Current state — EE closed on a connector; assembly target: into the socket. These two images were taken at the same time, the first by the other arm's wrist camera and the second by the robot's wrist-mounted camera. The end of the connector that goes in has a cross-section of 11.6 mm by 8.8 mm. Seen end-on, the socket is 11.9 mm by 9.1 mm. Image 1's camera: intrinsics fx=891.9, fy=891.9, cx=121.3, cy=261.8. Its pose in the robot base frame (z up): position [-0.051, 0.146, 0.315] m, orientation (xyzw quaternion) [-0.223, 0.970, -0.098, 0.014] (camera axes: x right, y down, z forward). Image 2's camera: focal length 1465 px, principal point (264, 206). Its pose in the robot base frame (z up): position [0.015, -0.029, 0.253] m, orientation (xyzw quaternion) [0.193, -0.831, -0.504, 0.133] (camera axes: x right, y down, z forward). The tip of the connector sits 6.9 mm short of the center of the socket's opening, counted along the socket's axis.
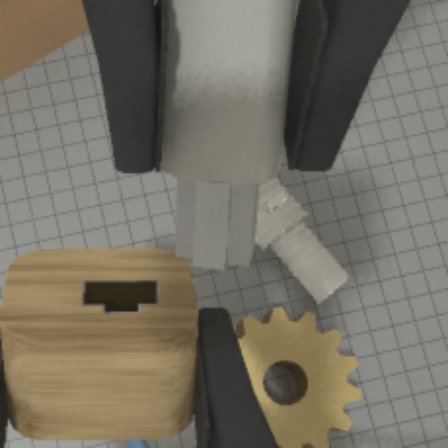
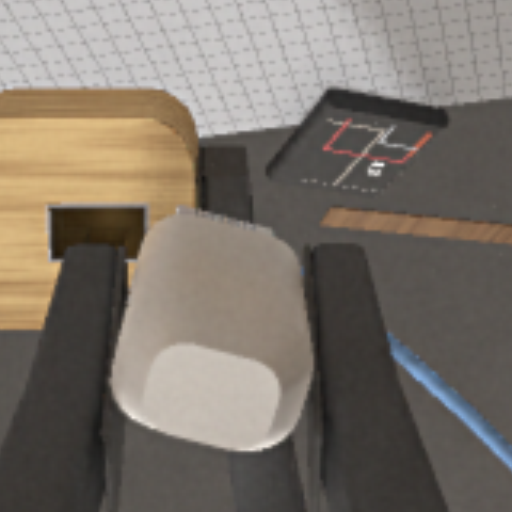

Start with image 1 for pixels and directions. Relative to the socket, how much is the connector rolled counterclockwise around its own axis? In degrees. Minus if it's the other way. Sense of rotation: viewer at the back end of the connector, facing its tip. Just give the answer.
-16.1
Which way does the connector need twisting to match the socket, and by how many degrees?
Counterclockwise, 16.1°
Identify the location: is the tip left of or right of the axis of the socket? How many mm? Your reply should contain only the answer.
15 mm right
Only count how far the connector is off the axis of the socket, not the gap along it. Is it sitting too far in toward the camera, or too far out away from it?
Too far out away from it
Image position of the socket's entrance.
(121, 292)
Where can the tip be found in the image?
(215, 252)
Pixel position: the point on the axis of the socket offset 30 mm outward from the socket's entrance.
(119, 117)
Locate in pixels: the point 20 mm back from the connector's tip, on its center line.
(221, 134)
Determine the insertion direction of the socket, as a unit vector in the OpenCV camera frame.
[0.01, 0.86, 0.51]
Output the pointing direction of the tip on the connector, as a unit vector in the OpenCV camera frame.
[0.01, 0.86, 0.51]
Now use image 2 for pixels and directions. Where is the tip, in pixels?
(218, 242)
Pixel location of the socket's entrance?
(98, 233)
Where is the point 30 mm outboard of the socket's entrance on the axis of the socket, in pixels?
(71, 312)
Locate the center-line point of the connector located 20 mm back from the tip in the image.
(215, 294)
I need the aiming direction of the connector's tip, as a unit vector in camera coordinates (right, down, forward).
[-0.02, -0.26, 0.97]
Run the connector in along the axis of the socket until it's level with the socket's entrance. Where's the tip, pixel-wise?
(218, 226)
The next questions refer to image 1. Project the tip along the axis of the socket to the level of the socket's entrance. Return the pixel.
(213, 289)
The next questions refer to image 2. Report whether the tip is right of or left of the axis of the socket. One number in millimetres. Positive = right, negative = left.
+14
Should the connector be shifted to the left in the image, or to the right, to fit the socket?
It should be shifted to the left.
